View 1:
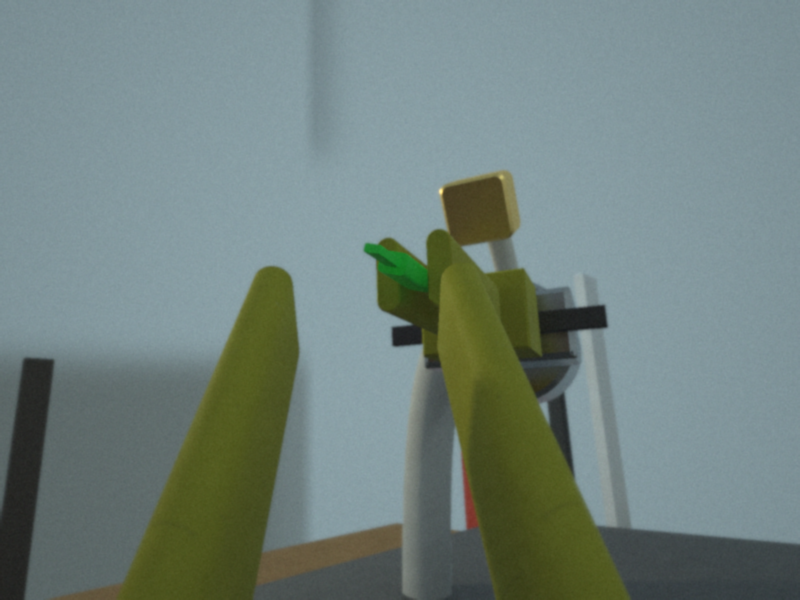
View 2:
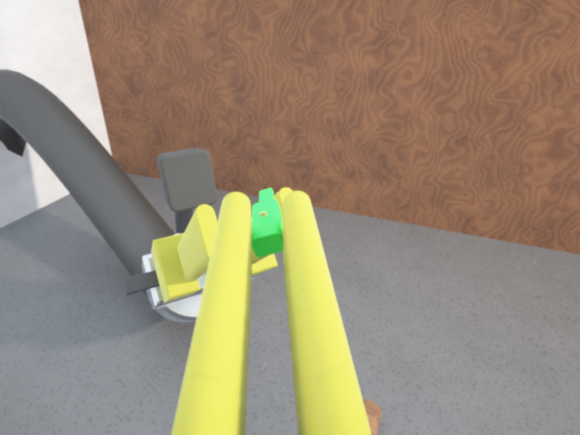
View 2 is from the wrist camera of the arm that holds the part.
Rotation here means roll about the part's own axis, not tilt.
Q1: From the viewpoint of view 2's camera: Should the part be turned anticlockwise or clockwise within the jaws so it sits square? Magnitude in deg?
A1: clockwise, 17 degrees

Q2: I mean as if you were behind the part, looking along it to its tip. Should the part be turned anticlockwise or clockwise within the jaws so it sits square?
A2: clockwise

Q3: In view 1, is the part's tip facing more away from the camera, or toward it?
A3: toward

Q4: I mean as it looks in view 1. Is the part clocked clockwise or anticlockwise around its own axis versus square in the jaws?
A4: clockwise

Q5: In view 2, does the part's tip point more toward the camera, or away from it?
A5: away

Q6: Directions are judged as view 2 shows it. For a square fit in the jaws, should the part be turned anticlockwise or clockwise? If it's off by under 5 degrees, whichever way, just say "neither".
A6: clockwise
